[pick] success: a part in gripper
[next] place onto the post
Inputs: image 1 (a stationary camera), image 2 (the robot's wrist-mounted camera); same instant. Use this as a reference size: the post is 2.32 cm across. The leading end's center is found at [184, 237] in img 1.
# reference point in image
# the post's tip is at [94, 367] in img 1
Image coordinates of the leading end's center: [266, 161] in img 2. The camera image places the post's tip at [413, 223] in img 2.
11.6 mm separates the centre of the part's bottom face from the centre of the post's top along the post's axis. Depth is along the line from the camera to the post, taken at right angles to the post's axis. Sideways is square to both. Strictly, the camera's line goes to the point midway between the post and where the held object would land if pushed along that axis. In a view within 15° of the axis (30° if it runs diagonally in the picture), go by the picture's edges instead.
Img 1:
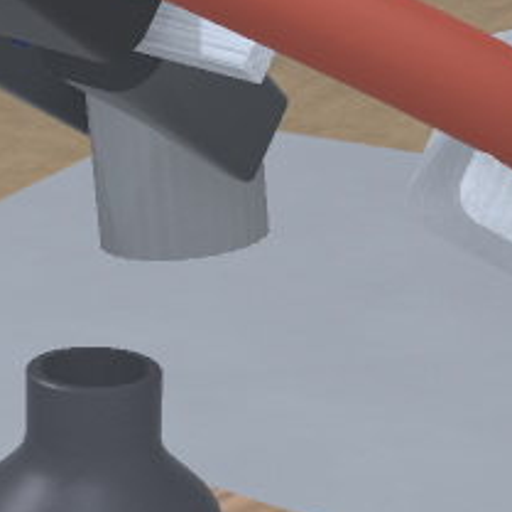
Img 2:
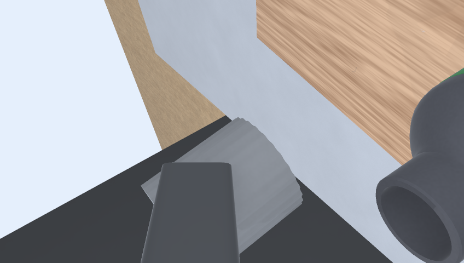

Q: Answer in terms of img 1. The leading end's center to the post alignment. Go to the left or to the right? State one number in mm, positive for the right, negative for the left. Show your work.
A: Leading end at [184, 237], post at [94, 367]
Gap along the axis ≈ 11.6 mm
Pushed straight on, it lands at [182, 300]
Its miss has a component of 86.0 px to the right
Scale that way ≈ 5.74 px/mm
Offset = 86.0 / 5.74 = 15.0 mm
So: -15.0

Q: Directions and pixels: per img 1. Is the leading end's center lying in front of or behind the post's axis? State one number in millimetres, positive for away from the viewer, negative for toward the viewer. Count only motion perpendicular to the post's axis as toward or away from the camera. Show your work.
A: Img 1: leading end at [184, 237], post at [94, 367]
Img 2: leading end at [266, 161], post at [413, 223]
Let g be the gap along the axis, d the offset away from img 1's camera, and s the offset to the right in img 1
s ≈ 15.0 mm
In img 1 it looks 23.2 mm out along the axis: 0.95 g + 0.33 d - 0.01 s = 23.2
In img 2 it looks -35.8 mm across the axis (down is positive): -0.65 d - 0.76 s = -35.8
Solving: g = 11.5 mm, d = 37.5 mm
So: 37.5

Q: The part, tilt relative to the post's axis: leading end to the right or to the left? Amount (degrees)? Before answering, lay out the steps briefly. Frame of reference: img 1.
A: Leading end at [184, 237]
10 mm back along its center line: [179, 182]
If it were straight, that would be at [186, 182]
The difference has a component of 6.8 px to the left
At about 5.66 px/mm, that's 6.8 / 5.66 = 1.2 mm
Its tail end leans asin(1.2 / 10) = 7° that way, so its leading end points to the right
So: right, 7°

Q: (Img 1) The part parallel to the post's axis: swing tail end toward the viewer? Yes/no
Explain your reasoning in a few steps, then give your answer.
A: If it were straight, the part would be seen about 73° from end-on
It's seen about 75° from end-on
Its tail end leans 75 - 73 = 2° away from the viewer, so its leading end points toward the viewer
So: yes
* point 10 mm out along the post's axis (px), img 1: [95, 310]
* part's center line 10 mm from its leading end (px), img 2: [238, 182]
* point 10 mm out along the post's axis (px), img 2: [381, 248]
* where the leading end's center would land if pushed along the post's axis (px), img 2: [298, 142]

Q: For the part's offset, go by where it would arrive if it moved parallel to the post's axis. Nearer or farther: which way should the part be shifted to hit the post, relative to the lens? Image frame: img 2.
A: Nearer

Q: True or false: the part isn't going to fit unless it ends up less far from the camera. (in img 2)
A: True

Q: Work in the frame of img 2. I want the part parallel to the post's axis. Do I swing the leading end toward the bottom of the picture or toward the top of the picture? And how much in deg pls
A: down, 5°

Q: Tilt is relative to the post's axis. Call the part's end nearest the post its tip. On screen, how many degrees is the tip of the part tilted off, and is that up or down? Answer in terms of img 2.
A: 5°, up
